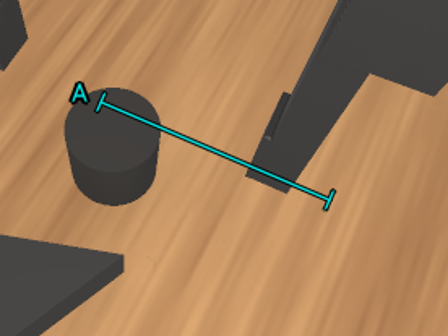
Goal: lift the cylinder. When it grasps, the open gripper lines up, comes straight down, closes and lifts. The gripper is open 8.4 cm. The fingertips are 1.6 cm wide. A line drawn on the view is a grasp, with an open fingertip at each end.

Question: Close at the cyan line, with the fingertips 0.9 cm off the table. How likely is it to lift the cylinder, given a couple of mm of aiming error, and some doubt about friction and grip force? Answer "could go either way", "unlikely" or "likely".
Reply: unlikely
